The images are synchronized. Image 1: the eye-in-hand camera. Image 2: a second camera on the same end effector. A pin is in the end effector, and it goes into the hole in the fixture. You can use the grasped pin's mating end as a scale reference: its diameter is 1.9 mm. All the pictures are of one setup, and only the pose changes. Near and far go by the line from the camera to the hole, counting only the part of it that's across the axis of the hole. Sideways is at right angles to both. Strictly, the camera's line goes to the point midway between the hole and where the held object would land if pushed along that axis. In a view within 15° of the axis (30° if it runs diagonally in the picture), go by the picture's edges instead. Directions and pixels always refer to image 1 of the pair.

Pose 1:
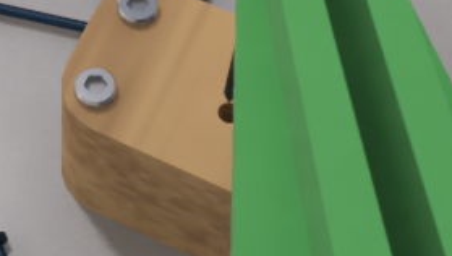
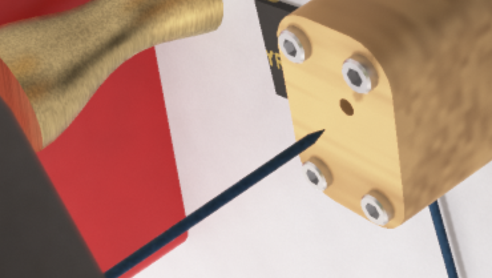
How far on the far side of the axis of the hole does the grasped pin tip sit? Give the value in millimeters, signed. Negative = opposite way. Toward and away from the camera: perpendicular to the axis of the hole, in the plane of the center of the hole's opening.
-1
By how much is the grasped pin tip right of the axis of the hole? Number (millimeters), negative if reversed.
0
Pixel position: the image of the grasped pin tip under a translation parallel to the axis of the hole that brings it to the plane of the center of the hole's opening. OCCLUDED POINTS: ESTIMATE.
[224, 119]

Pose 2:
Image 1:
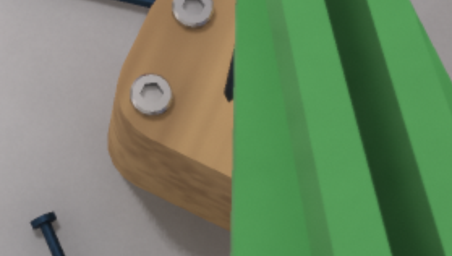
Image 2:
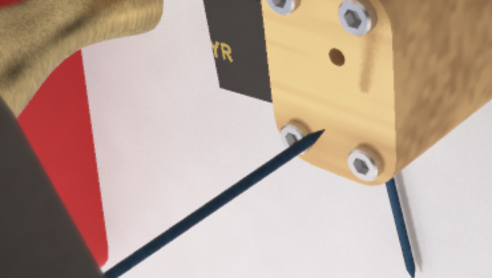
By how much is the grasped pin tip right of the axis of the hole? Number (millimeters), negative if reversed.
-8
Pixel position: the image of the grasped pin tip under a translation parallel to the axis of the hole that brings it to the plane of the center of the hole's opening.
[221, 116]

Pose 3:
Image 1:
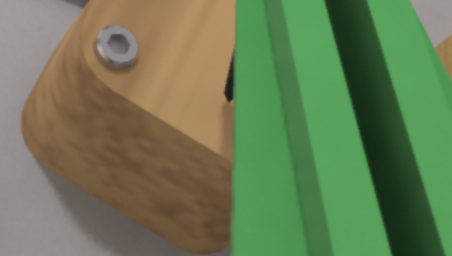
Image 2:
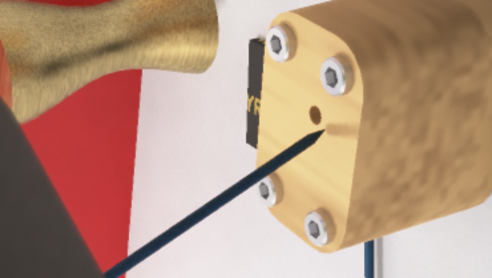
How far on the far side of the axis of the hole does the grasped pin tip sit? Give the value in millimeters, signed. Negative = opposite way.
-3
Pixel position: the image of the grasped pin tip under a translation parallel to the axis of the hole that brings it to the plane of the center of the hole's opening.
[228, 102]

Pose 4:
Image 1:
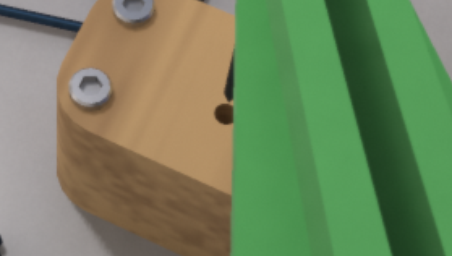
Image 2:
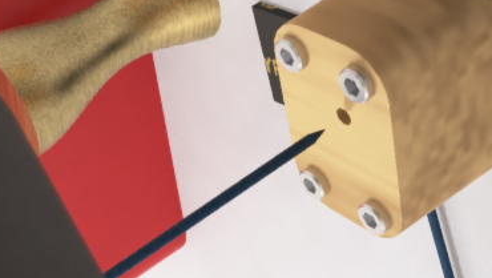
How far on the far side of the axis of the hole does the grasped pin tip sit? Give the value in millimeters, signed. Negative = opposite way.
0
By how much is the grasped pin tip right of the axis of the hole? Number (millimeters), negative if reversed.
0
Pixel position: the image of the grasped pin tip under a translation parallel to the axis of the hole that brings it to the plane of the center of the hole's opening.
[225, 114]

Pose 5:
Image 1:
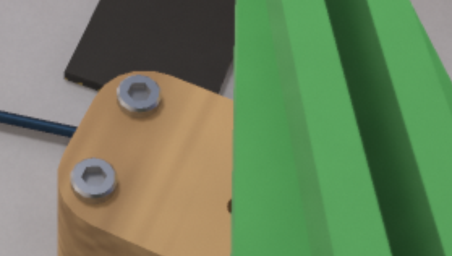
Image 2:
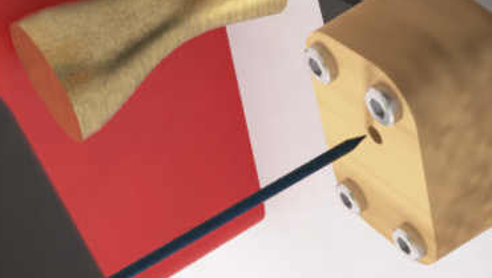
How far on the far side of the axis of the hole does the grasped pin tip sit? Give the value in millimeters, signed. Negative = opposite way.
2
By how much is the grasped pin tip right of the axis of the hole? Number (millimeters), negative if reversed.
0
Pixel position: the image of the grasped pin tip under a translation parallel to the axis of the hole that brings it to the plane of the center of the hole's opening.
[238, 193]

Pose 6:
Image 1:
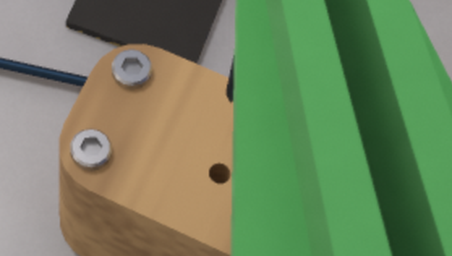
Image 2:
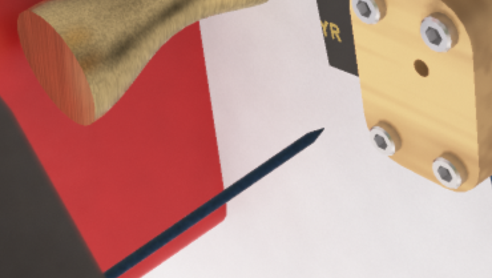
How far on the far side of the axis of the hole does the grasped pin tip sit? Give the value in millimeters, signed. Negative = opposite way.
3
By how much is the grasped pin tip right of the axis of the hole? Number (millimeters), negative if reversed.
-1
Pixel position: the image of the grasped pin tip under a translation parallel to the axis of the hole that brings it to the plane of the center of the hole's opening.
[218, 155]
